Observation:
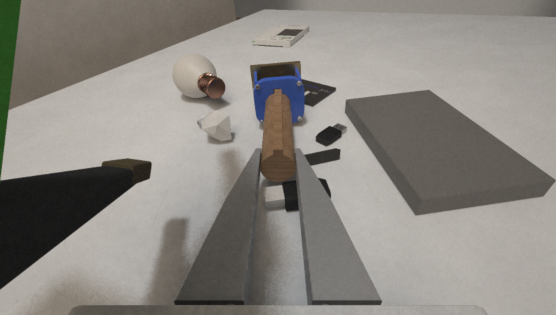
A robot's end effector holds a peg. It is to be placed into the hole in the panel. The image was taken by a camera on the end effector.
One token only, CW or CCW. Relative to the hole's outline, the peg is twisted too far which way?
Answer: CW
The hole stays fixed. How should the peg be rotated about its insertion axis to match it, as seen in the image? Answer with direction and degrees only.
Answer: counterclockwise 4 degrees
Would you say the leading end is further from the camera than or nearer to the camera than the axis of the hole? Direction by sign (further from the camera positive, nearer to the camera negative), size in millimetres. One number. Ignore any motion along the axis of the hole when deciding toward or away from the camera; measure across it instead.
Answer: -0.1
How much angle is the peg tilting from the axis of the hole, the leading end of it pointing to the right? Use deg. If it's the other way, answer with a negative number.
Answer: +4
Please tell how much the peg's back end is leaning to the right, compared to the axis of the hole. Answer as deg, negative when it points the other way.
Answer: -4
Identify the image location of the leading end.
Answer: (277, 104)
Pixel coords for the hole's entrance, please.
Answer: (278, 104)
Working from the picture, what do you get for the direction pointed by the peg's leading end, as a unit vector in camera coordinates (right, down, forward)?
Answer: [0.00, -0.62, 0.79]
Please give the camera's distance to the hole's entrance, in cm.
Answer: 28.4 cm
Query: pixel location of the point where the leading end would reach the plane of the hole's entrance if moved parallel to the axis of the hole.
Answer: (277, 104)
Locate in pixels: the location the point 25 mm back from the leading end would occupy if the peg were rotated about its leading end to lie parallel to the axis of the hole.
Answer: (279, 116)
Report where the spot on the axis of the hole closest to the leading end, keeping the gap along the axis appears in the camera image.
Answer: (278, 105)
